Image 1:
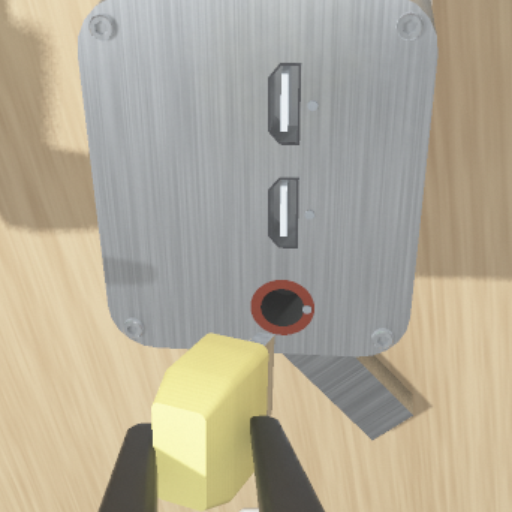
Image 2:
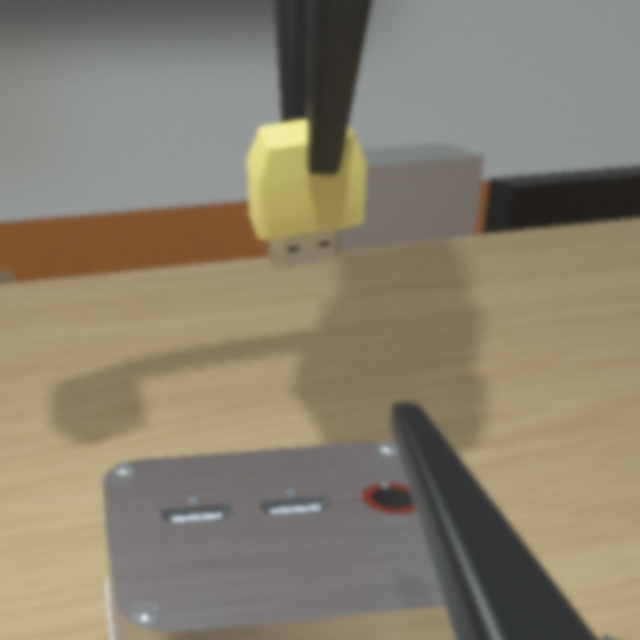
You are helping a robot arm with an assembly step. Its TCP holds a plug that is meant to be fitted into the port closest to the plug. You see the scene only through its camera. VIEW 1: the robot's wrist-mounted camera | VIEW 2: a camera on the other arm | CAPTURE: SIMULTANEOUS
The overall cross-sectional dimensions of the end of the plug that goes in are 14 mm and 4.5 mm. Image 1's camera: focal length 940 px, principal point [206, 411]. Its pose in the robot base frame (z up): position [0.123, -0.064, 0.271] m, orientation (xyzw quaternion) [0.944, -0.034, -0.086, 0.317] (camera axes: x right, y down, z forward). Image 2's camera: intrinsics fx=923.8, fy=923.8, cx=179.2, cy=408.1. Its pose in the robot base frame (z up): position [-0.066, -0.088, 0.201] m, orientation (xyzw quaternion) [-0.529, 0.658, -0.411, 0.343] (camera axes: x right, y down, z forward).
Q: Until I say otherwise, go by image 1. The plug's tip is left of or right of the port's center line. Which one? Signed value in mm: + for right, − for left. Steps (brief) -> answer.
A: Tip at [260, 371], port at [283, 213]
Gap along the axis ≈ 56.9 mm
Pushed straight in, it lands at [287, 213]
Its miss has a component of 4.2 px right
Scale that way ≈ 4.87 px/mm
Offset = 4.2 / 4.87 = 0.9 mm
So: 0.9
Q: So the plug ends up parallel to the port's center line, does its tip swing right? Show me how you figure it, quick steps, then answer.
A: Tip at [260, 371]
20 mm back along its center line: [203, 432]
If it were straight, that would be at [247, 452]
The difference has a component of 46.2 px left
At about 7.07 px/mm, that's 46.2 / 7.07 = 6.5 mm
Its back end leans asin(6.5 / 20) = 19° that way, so its tip points right
So: no
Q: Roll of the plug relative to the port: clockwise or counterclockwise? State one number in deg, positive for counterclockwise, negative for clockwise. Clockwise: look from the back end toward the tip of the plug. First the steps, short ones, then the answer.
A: Across its tip, its midline runs from [247, 368] to [273, 374]
Matched to the port, that would run from [247, 368] to [273, 374]
So it's rolled about 0°
So: 0
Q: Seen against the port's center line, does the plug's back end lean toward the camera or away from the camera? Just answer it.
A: toward
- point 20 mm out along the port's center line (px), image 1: [275, 259]
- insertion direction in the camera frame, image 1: [0.14, -0.60, 0.78]
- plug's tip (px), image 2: [305, 258]
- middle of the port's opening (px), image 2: [295, 506]
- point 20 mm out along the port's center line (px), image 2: [299, 426]
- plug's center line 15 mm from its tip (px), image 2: [306, 192]
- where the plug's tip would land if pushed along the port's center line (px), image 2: [295, 504]
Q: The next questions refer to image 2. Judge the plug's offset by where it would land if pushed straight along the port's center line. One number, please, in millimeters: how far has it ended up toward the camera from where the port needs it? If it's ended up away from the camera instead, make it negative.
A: -0.8 mm
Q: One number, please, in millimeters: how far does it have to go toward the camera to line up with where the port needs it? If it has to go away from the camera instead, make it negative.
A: +0.8 mm
